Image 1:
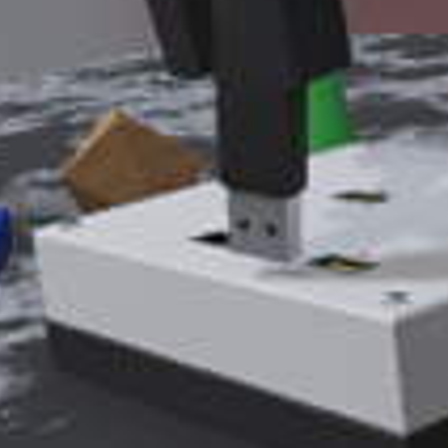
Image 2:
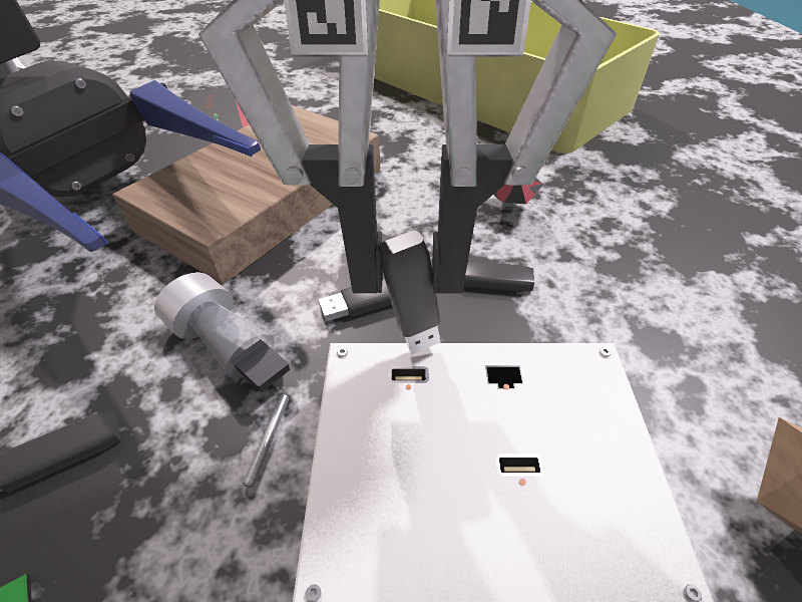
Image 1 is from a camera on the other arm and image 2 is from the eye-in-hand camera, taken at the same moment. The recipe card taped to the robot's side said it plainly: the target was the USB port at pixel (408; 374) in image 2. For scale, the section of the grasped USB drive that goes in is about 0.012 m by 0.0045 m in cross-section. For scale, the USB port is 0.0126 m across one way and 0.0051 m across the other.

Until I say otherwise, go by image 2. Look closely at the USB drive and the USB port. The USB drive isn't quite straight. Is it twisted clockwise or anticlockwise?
anticlockwise
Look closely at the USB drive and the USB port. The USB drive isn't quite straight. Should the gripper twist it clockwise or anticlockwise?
clockwise
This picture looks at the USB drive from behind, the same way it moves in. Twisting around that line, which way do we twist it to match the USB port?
Clockwise.
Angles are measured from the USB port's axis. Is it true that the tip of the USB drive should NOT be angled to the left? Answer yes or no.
no
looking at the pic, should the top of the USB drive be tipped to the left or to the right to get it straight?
right
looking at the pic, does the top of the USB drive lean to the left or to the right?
left
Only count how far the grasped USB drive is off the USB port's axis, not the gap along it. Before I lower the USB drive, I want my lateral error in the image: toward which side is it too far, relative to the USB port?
The right.
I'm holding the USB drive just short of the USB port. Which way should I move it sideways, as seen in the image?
Left.
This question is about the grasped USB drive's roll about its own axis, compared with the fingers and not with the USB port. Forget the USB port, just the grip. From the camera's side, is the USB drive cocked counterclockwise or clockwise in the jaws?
counterclockwise
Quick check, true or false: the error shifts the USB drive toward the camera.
False
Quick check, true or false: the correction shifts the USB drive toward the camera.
True
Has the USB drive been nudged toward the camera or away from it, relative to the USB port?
Away from it
